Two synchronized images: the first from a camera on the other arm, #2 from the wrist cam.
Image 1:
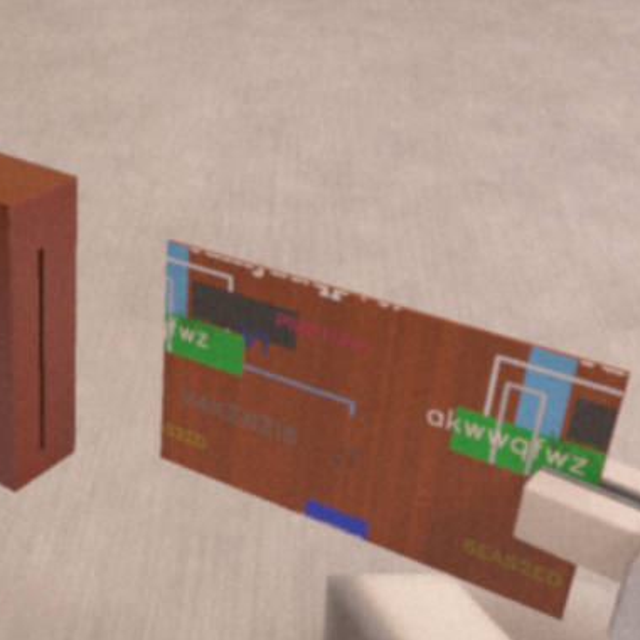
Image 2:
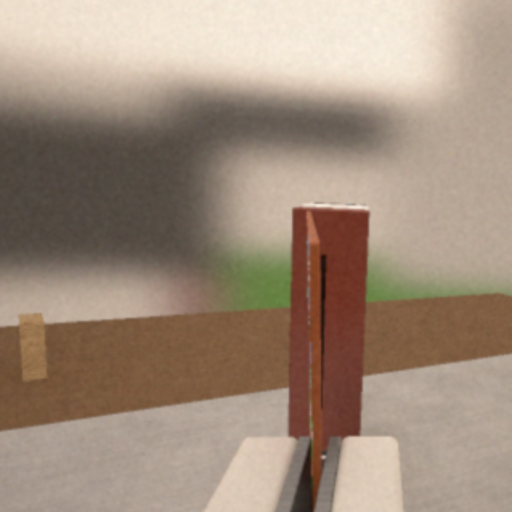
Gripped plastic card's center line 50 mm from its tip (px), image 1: (391, 433)
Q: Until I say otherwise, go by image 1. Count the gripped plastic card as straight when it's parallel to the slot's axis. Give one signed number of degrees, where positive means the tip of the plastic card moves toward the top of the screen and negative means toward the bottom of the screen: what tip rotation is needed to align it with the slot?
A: 3
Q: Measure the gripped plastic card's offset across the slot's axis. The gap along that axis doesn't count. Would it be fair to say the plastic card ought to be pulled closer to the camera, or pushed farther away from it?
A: pushed
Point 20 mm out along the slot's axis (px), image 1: (107, 383)
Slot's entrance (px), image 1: (41, 354)
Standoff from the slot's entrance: 35.6 mm
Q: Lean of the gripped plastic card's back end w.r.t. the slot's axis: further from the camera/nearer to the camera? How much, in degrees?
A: Further, 4°
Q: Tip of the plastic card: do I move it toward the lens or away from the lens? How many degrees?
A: Away from the lens, 4°
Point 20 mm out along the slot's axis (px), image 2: (316, 361)
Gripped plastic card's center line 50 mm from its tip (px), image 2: (312, 394)
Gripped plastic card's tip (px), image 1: (164, 354)
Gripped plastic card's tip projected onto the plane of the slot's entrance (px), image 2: (319, 298)
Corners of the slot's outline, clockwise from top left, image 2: (320, 256), (326, 256), (321, 426), (315, 426)
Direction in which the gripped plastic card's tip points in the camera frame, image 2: [-0.16, -0.17, 0.97]
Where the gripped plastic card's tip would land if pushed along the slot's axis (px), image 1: (38, 303)
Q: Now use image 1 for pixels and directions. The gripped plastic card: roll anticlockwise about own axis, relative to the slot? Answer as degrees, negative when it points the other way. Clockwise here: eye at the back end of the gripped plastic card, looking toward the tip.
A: +2
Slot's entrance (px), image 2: (321, 343)
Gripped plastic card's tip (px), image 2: (310, 323)
